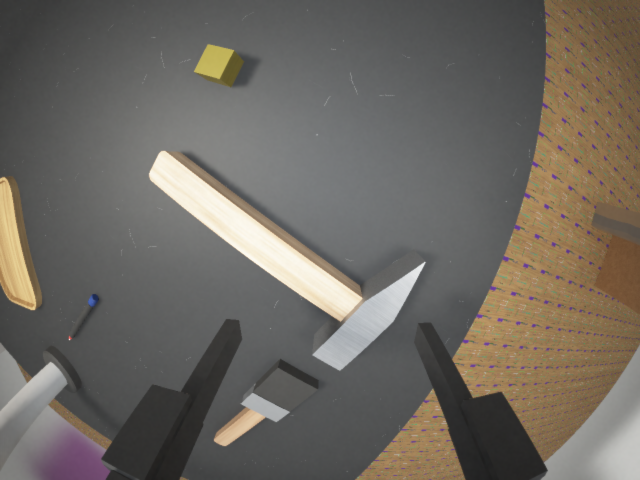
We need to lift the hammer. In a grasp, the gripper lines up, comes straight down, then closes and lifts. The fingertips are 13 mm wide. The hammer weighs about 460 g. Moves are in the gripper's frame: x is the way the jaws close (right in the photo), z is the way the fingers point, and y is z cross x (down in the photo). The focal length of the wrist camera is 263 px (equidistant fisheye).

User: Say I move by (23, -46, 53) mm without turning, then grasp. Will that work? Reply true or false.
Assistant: false

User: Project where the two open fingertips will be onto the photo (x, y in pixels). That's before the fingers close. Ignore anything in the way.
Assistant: (292, 225) and (433, 227)

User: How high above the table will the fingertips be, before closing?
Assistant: 8 mm

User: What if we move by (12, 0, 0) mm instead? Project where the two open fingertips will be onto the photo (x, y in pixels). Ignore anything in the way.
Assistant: (261, 331) and (435, 331)

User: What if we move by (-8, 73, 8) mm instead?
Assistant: (249, 400) and (381, 405)

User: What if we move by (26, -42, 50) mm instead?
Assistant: (297, 232) and (438, 234)

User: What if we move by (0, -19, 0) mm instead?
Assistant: (236, 299) and (421, 302)

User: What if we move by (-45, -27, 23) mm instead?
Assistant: (181, 265) and (333, 271)

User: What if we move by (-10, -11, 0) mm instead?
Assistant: (220, 310) and (400, 315)

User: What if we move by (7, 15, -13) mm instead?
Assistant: (251, 366) and (429, 367)

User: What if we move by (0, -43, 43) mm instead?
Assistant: (254, 233) and (405, 235)
